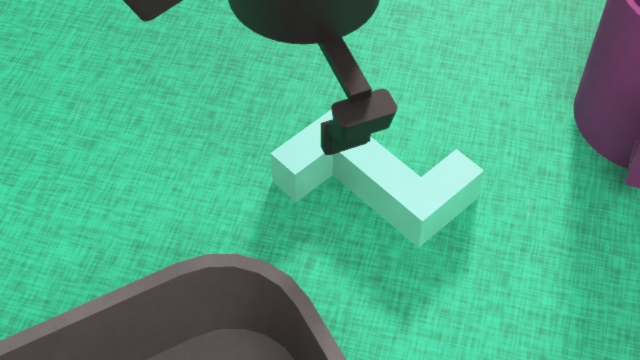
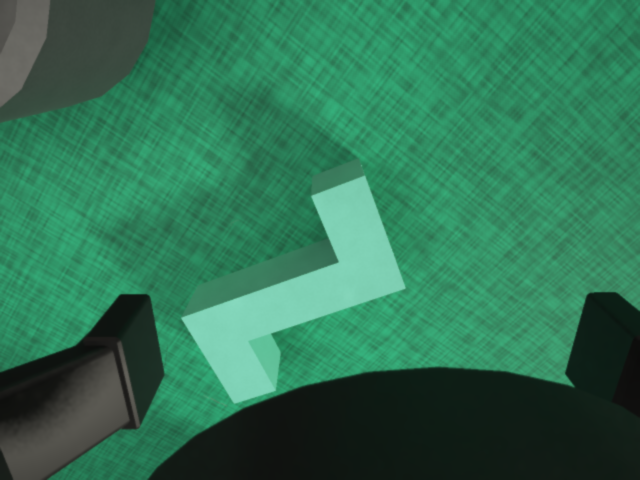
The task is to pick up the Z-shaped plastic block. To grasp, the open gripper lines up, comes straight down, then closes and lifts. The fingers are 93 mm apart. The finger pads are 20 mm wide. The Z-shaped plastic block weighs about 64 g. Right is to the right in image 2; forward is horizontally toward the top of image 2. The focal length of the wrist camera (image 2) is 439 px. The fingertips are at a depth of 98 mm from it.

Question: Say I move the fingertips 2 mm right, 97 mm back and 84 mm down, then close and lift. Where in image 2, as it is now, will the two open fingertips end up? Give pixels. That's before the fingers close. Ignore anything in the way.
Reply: [250, 396] and [441, 396]

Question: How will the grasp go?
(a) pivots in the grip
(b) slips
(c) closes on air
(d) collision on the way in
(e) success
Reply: c

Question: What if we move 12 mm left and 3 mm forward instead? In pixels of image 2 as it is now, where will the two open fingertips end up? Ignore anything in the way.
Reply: [102, 323] and [523, 322]

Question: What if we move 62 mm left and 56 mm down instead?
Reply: [33, 237] and [305, 236]

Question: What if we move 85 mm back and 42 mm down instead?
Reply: [227, 450] and [466, 449]
